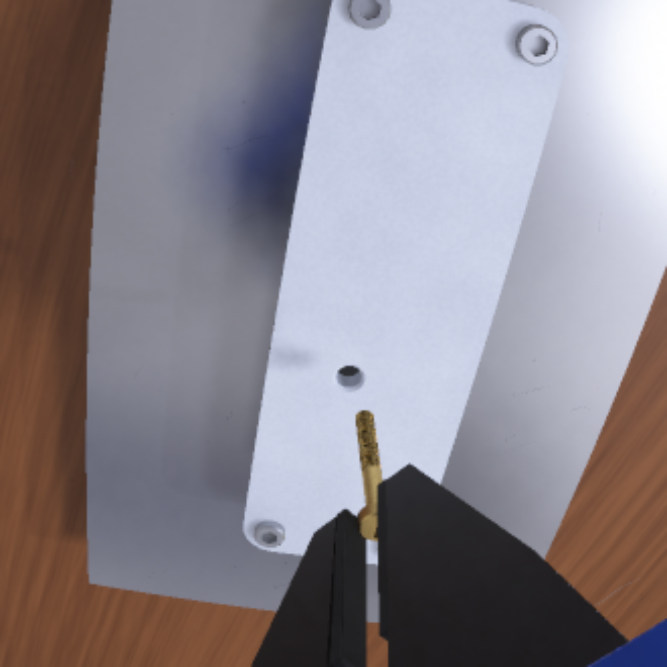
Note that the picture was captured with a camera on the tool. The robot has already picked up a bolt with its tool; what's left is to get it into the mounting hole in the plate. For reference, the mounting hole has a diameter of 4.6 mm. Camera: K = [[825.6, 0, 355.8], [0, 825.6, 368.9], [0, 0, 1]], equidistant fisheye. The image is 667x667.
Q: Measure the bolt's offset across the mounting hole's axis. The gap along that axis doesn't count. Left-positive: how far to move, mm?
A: 2.3 mm
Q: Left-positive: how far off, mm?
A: -2.3 mm
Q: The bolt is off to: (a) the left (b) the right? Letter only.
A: b
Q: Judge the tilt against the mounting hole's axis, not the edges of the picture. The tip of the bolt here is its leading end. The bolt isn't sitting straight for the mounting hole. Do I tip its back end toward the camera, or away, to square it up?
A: Toward
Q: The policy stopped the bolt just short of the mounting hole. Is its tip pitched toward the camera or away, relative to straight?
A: Its tip is pitched toward the camera.
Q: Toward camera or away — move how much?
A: 2.2 mm away from the camera.
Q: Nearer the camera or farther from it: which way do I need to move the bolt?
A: Farther from it.
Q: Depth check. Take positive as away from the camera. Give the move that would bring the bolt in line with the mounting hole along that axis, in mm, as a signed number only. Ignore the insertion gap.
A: +2.2
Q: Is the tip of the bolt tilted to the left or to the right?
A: The tip is tilted to the left.
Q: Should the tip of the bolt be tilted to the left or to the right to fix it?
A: The tip should be tilted to the right.
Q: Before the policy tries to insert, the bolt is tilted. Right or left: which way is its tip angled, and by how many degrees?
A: Left, 3 degrees
